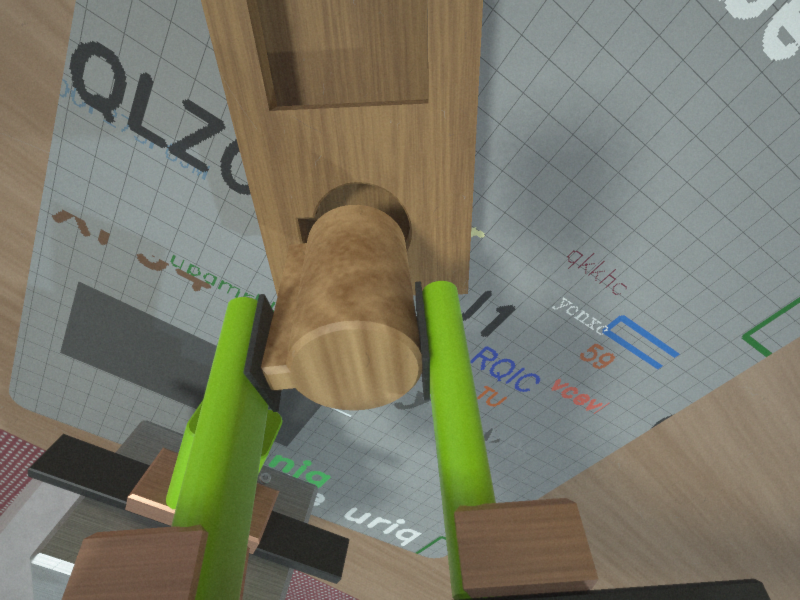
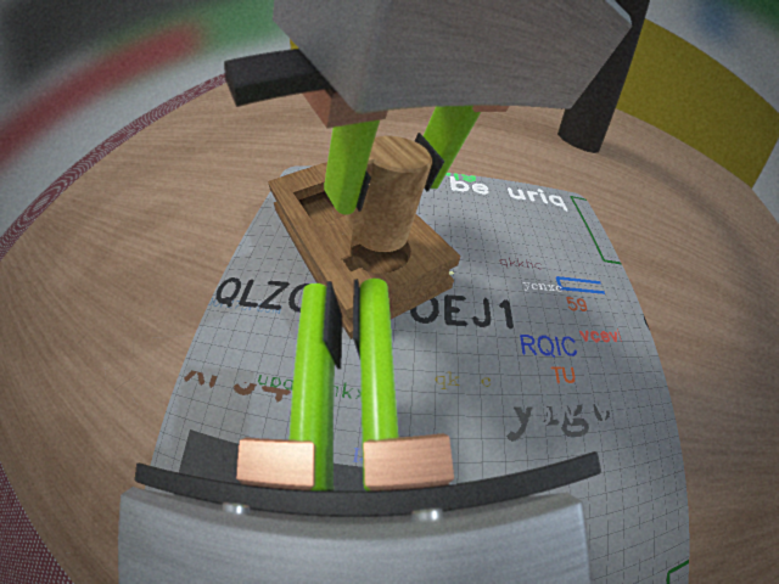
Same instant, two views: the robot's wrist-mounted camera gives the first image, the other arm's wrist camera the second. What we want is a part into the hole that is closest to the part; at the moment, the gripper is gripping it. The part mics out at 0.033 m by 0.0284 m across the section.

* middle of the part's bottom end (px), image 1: [356, 246]
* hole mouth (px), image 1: [361, 231]
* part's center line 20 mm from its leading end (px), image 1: [356, 290]
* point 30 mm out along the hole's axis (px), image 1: [348, 280]
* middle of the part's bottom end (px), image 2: [379, 232]
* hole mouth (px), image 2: [380, 250]
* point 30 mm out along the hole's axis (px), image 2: [380, 204]
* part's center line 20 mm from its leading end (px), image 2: [386, 201]
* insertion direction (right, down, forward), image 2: [-0.02, 0.62, 0.78]
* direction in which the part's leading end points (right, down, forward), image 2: [-0.17, 0.57, 0.80]
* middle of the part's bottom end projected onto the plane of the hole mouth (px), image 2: [379, 249]
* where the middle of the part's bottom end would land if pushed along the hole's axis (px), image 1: [361, 229]

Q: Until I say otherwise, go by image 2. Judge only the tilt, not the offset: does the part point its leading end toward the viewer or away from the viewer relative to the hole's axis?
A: away

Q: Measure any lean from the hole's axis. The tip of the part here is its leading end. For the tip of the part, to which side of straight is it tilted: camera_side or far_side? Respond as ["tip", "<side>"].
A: ["tip", "far_side"]
